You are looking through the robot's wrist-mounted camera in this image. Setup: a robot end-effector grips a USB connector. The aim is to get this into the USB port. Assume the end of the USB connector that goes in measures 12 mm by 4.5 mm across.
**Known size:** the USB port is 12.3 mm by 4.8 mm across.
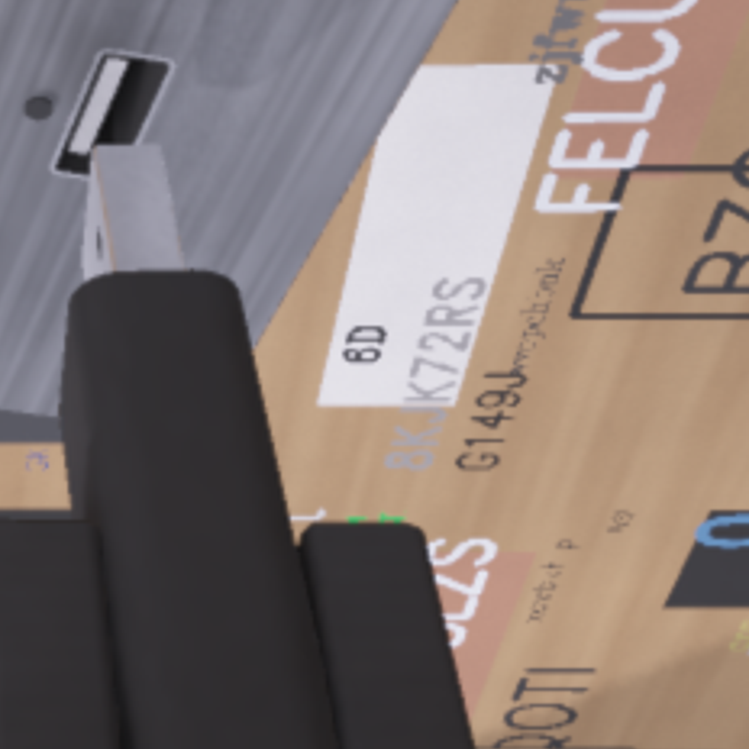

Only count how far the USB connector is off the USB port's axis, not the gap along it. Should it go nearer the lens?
Yes
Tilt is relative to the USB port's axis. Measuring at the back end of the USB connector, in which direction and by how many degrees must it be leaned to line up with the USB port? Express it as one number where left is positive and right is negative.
+2°
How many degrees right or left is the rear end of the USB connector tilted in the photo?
2° right.
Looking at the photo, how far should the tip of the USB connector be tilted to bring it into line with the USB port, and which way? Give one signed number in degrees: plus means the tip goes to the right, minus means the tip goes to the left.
2°
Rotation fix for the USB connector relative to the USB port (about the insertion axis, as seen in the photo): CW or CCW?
CW
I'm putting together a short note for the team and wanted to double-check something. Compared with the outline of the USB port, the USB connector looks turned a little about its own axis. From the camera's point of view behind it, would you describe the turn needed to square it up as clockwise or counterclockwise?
Clockwise
